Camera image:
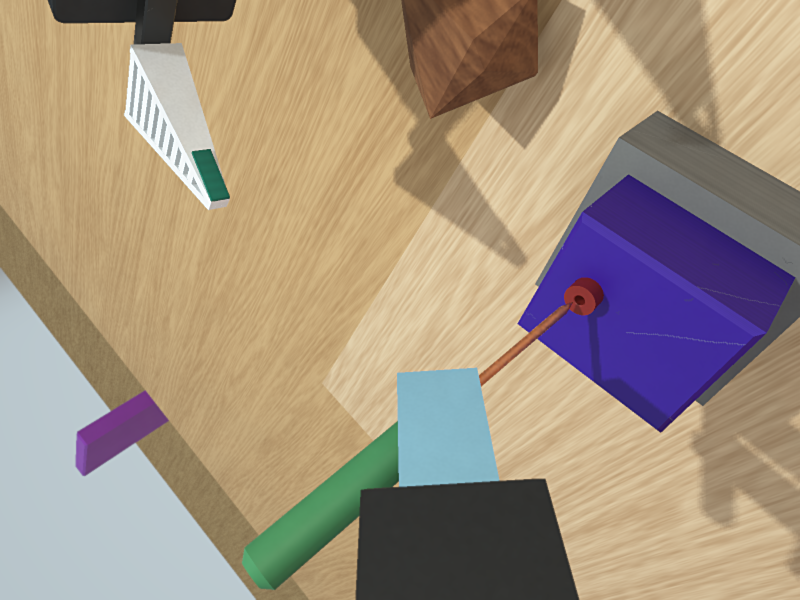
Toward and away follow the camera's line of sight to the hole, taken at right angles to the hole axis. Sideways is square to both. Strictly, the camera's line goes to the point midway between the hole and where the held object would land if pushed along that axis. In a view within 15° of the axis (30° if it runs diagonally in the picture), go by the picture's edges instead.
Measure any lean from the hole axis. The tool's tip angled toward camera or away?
toward
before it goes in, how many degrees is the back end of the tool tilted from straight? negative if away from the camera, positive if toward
-18°
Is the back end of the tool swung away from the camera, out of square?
Yes
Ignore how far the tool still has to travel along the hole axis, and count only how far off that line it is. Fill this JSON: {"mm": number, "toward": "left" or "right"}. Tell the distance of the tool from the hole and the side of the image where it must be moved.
{"mm": 1, "toward": "right"}
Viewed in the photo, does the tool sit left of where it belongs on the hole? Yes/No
Yes
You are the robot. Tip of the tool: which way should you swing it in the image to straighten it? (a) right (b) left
b
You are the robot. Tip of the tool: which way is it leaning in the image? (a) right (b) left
a
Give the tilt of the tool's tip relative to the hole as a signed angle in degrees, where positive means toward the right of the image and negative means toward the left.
+4°
